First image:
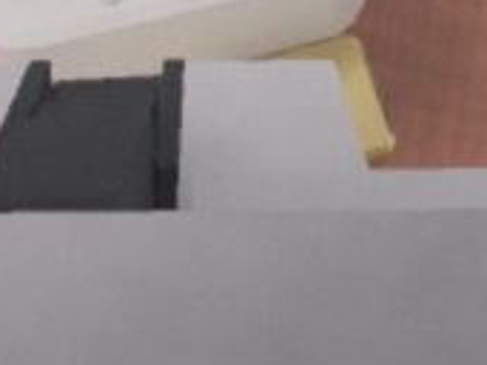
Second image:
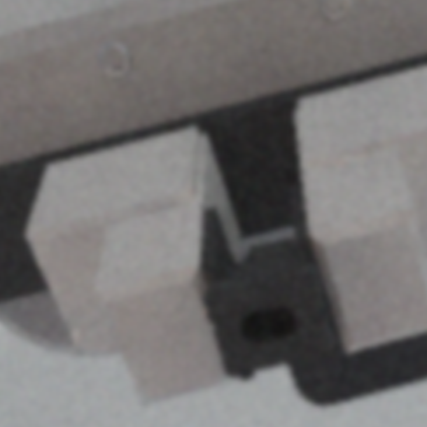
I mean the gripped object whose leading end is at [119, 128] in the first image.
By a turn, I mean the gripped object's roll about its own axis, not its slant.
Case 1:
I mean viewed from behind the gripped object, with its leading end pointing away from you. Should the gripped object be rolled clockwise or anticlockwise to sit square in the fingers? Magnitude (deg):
2° clockwise
